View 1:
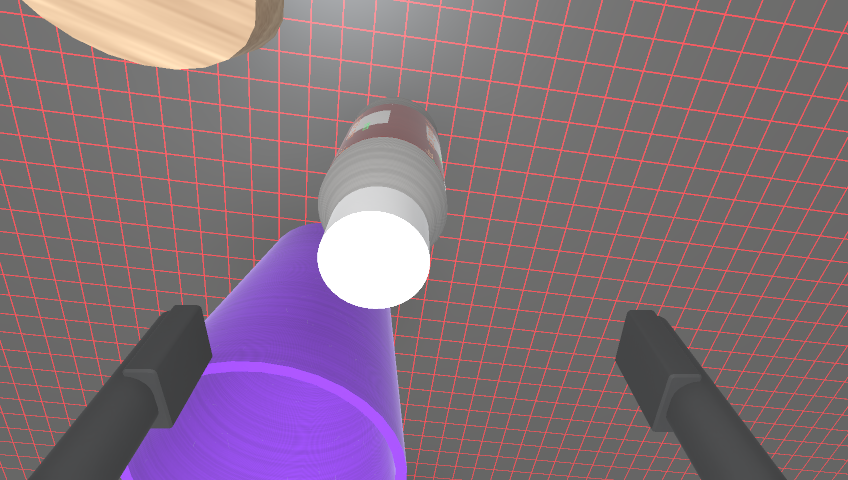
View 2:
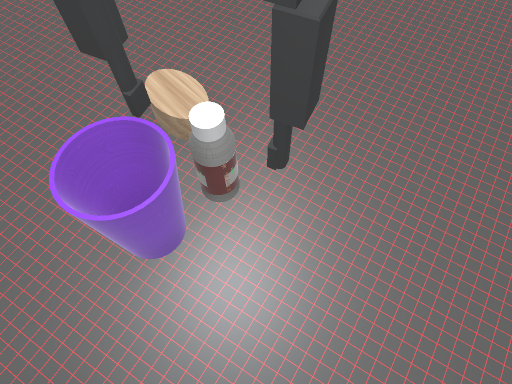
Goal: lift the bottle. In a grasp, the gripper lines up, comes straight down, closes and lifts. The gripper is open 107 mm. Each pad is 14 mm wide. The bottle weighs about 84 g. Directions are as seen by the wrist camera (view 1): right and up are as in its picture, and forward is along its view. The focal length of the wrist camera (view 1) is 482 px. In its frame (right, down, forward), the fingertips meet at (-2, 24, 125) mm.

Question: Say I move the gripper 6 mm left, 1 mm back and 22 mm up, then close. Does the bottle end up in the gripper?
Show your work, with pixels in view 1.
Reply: Open fingertips: (181, 248) and (596, 253)
Their height above the table: 104 mm
Way in: clear.
The fingers overlap it by 5 mm from their tips.
Width at the pads: 27 mm
Once gripped, the pads press on it head-on.
Weight: about 84 g
Center of mass: (388, 179), 1 mm horizontally from the middle of where it's gripped
The pads can hold that.
Answer: Yes.

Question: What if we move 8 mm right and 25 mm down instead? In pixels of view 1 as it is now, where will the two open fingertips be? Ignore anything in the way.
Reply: (238, 430) and (650, 433)

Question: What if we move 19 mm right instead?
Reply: (281, 331) and (693, 335)
